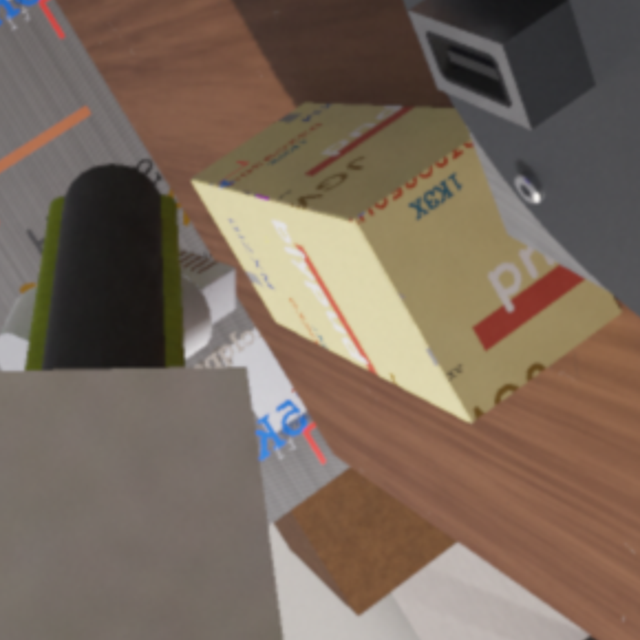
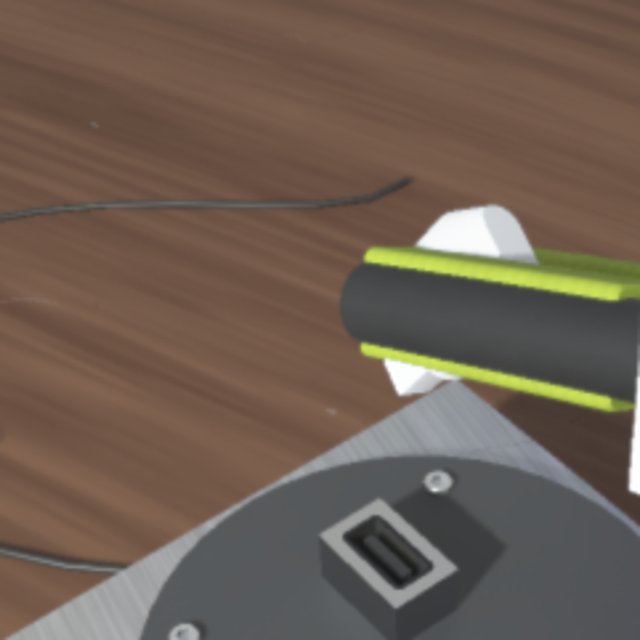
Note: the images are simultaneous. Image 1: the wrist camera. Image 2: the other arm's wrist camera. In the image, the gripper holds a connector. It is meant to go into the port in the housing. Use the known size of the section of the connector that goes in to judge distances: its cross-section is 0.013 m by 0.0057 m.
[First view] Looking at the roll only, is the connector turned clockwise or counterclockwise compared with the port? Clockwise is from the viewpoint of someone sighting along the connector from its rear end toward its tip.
clockwise

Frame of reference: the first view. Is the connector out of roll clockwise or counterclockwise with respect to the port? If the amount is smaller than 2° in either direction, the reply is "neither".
clockwise
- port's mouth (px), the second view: (387, 551)
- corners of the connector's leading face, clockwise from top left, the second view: (363, 316), (393, 314), (429, 392), (398, 395)
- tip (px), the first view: (193, 272)
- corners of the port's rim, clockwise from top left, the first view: (429, 36), (493, 60), (507, 102), (444, 75)

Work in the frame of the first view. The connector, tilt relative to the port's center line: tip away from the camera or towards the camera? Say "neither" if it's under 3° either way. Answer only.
away

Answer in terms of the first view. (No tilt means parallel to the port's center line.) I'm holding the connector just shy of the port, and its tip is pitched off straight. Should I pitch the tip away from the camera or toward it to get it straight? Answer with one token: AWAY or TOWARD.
TOWARD

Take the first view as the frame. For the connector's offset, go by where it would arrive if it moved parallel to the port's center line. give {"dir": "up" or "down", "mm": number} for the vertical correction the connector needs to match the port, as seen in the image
{"dir": "up", "mm": 1.9}

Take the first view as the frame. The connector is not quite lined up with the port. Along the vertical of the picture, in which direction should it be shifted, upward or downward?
Upward

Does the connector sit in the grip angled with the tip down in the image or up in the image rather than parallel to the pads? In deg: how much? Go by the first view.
Unclear from this view: somewhere between 7° up and 25° down. I'd look again from closer, or from another side.
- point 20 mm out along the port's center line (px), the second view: (385, 466)
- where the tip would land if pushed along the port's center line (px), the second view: (400, 564)
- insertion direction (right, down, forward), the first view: [0.82, -0.54, 0.17]
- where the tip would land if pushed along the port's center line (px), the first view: (483, 75)

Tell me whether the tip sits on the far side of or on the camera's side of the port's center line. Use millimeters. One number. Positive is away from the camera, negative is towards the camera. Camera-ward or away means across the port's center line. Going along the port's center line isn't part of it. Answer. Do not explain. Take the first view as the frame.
-2.8

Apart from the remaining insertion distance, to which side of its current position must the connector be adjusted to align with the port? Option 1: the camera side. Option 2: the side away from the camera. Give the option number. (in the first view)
2
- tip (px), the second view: (396, 354)
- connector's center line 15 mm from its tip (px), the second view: (456, 295)
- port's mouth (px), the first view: (467, 68)
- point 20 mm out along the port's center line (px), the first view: (344, 151)
